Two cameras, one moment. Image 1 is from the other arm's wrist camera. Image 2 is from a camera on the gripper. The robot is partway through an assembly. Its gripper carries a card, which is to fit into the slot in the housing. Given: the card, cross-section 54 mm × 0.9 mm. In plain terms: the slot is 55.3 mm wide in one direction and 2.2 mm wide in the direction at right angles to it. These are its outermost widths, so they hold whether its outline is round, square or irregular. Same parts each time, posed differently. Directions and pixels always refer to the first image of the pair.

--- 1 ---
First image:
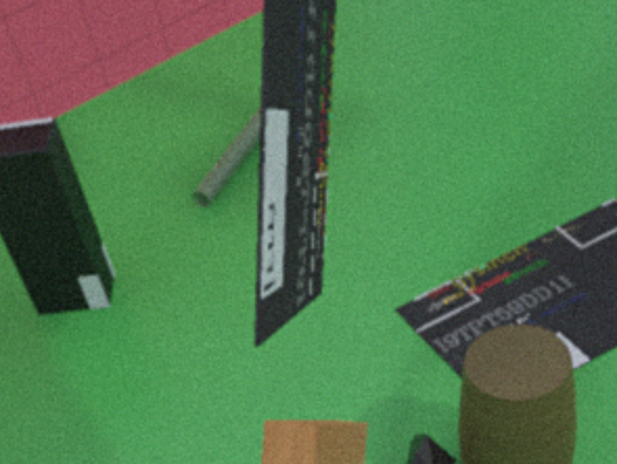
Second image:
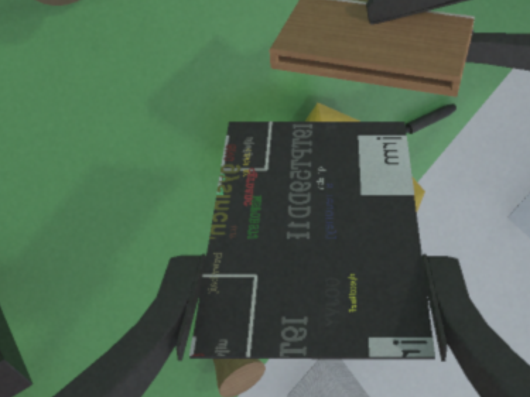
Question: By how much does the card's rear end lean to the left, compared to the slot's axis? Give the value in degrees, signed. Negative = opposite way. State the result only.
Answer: 1.6
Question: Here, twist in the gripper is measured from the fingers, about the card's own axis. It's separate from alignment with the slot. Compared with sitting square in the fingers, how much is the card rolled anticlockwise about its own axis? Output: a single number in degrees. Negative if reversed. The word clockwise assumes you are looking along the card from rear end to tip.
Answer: 0.0
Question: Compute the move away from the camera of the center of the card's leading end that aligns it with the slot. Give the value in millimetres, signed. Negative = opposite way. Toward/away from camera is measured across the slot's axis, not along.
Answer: -11.2
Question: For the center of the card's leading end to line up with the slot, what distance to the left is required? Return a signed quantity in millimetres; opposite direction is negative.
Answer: -6.7
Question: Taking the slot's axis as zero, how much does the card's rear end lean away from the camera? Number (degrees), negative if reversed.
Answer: -15.0
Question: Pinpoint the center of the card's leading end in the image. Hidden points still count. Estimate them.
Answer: [292, 317]

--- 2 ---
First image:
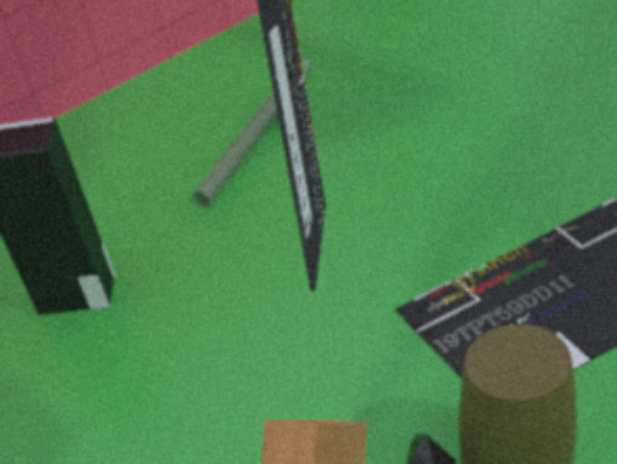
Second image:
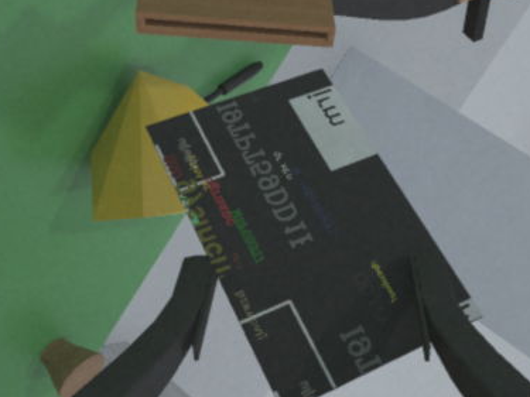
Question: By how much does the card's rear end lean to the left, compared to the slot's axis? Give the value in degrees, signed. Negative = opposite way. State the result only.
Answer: 14.0
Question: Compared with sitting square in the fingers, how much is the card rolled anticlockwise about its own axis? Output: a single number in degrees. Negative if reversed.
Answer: -6.4
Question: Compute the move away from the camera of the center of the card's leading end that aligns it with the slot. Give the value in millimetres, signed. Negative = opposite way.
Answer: -0.4
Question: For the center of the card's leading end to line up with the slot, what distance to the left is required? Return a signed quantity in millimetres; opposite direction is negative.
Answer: -3.1
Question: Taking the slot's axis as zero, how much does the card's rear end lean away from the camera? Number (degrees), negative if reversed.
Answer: -22.9
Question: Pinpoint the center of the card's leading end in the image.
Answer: [319, 242]

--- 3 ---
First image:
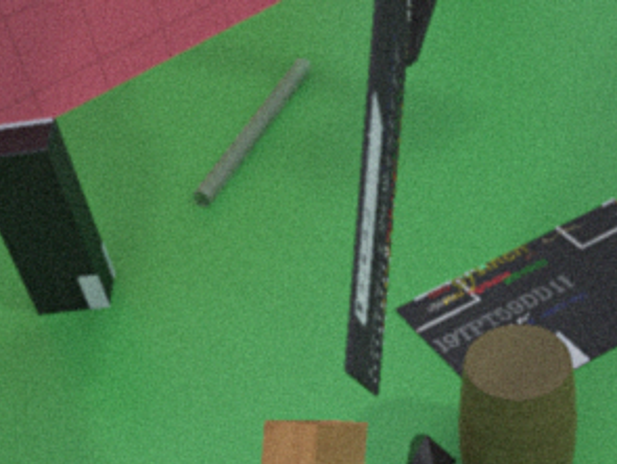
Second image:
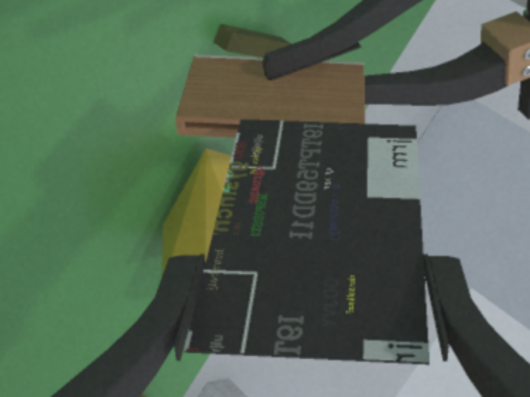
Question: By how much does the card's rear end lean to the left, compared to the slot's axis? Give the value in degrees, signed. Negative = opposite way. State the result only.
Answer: -0.3
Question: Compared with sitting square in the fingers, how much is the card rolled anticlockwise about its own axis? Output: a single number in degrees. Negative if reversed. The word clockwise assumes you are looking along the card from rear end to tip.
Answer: 0.0
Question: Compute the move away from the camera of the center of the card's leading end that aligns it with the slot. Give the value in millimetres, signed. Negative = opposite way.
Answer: 19.1
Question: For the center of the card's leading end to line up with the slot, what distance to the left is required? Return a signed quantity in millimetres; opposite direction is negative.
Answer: 5.7
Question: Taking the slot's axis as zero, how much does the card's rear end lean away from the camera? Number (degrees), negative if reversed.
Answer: 1.9
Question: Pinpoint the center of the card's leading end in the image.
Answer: [364, 386]

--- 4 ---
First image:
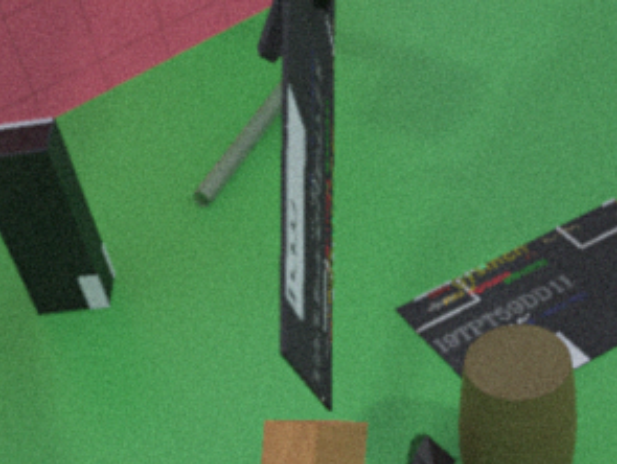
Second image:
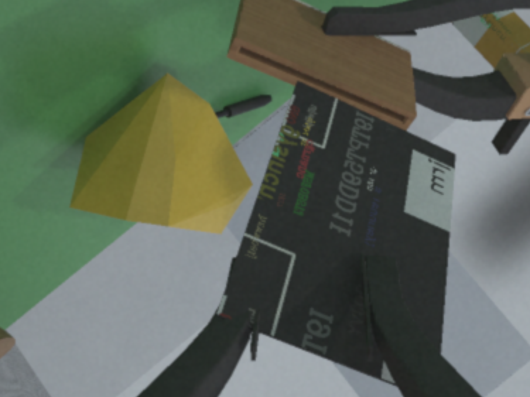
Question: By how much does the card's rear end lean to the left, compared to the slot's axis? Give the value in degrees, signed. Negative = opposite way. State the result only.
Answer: 3.8
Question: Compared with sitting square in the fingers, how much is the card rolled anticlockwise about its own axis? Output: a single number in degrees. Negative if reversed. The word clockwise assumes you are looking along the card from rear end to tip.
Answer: -23.3
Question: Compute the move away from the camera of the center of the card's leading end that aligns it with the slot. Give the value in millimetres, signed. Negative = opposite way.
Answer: 17.8
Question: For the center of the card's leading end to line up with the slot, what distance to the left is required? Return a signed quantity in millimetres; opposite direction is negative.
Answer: -2.7
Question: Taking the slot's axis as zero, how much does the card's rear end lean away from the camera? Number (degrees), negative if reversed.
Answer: 7.5
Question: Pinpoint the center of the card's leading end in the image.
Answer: [310, 388]
